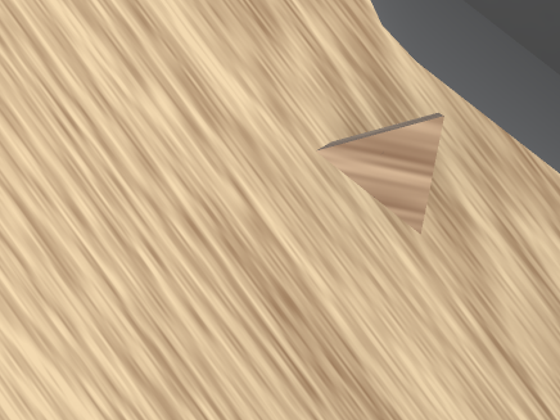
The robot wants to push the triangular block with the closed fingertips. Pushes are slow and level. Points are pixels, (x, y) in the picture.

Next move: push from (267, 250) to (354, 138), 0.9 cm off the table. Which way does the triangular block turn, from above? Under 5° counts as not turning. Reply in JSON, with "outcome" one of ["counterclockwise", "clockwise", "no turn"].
{"outcome": "clockwise"}
